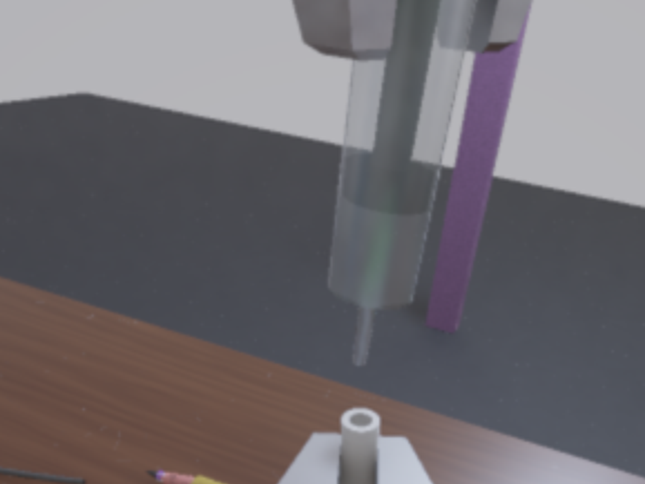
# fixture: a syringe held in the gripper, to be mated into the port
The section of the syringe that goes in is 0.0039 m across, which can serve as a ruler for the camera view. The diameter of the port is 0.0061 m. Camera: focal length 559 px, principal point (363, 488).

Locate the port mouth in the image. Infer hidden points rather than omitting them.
(360, 419)
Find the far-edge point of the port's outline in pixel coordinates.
(361, 412)
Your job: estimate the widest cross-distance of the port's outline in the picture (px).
24
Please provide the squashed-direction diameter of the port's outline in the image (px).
14
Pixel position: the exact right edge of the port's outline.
(373, 420)
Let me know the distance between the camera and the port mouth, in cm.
14.1 cm
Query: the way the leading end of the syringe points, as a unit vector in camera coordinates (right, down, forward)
[-0.15, 0.74, 0.66]
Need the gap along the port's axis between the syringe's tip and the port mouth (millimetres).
16
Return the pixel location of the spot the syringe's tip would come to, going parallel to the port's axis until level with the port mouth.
(356, 418)
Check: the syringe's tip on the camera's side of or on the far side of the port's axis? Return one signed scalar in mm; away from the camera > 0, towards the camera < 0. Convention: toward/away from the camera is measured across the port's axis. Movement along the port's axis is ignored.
0
